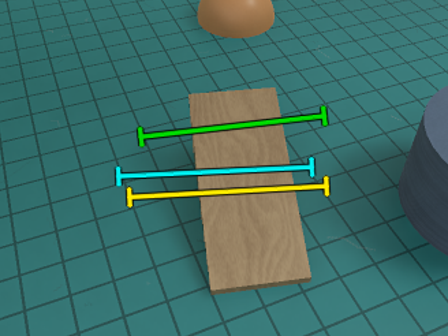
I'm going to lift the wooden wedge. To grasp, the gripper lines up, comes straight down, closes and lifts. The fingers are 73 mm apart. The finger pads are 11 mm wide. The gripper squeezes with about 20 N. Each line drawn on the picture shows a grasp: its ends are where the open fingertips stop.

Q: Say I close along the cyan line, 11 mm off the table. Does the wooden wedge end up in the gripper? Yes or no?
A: Yes
